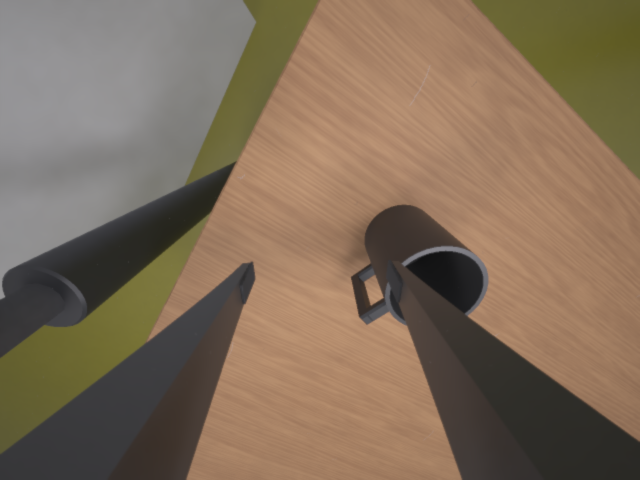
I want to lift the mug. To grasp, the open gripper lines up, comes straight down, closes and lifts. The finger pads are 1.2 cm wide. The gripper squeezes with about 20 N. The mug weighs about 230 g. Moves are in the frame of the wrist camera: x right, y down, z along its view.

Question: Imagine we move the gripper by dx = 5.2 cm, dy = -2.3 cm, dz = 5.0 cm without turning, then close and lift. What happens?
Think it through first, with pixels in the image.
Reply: Open fingertips: (334, 234) and (434, 232)
Their height above the table: 7.0 cm
Way in: a finger hits the mug at (450, 246).
Answer: A finger hits the mug on the way in.

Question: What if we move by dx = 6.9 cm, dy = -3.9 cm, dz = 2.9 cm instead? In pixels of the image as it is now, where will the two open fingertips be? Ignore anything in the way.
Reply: (360, 211) and (470, 210)

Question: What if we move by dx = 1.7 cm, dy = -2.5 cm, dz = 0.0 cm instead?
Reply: (282, 228) and (415, 226)

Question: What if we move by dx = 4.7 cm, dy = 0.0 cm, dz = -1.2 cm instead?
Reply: (333, 272) and (477, 271)

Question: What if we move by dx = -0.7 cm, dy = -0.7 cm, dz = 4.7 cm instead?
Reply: (261, 253) and (362, 252)
